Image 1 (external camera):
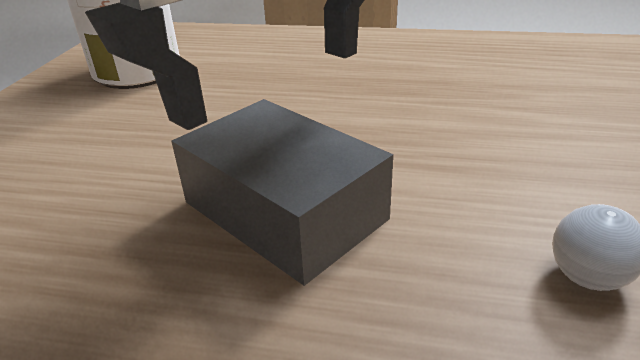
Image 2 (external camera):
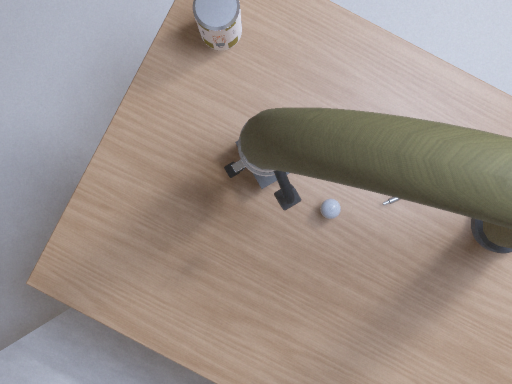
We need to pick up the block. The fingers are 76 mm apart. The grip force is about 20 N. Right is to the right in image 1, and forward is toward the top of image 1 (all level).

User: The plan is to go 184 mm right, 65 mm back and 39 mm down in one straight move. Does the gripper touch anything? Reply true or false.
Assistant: false
